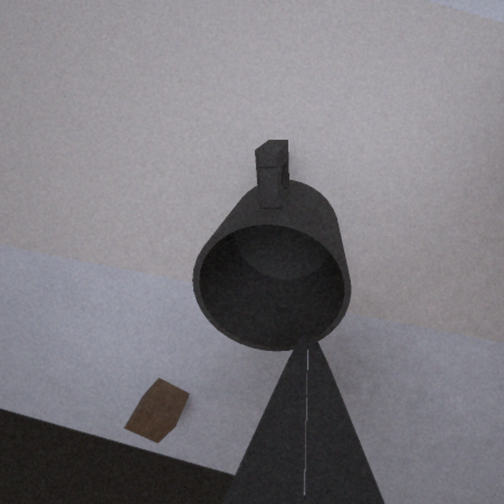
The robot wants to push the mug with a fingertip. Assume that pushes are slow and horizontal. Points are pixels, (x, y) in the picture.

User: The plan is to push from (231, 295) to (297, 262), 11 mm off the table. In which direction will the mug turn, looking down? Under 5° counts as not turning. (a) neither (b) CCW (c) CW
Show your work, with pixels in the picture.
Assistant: In the picture, it goes mostly right.
The center of mass is at (280, 245). Projected to the push's height, it's at (283, 232).
The push's line passes below the center of mass.
Pushing right, below the center of mass, turns it counterclockwise.
Answer: b
